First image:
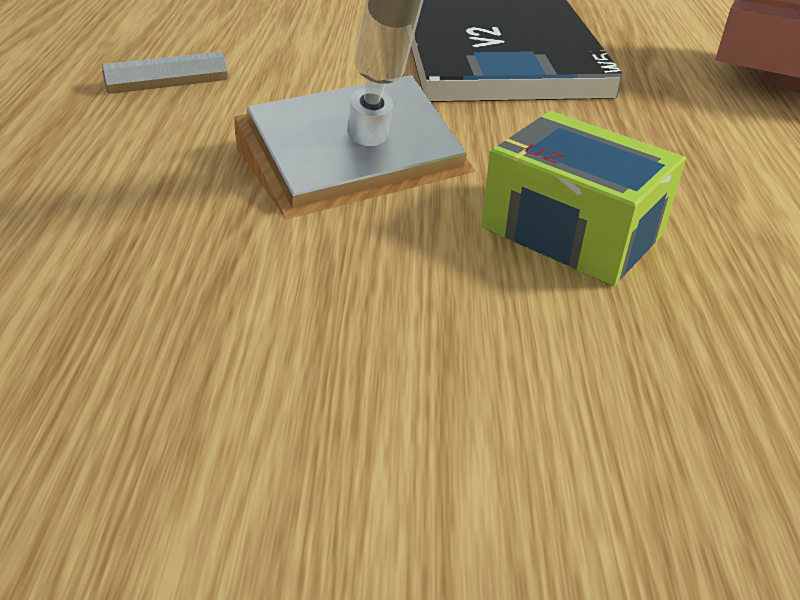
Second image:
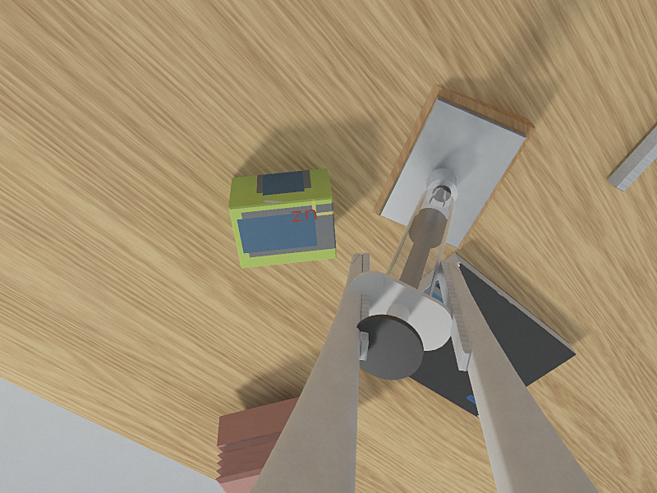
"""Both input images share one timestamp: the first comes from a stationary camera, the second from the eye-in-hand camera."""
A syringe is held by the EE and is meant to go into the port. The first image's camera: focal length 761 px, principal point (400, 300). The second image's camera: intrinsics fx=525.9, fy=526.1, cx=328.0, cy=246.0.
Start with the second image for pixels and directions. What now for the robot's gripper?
Tilt the syringe's rear end 7° right and 6° away from the camera, pivoting on its tip. Move the syringe 1.1 mm away from the camera. Then guide it straight in.
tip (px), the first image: (372, 98)
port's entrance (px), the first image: (372, 101)
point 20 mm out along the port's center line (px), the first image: (381, 40)
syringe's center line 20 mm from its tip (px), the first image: (384, 44)
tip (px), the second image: (440, 193)
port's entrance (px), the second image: (441, 193)
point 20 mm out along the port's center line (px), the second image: (442, 217)
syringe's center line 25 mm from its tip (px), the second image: (431, 217)
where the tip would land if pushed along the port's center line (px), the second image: (440, 191)
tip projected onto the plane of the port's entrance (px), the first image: (371, 104)

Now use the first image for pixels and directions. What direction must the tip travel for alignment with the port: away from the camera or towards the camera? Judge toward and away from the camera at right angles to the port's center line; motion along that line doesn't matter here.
away

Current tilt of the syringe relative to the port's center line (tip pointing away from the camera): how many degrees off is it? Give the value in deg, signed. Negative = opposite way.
8
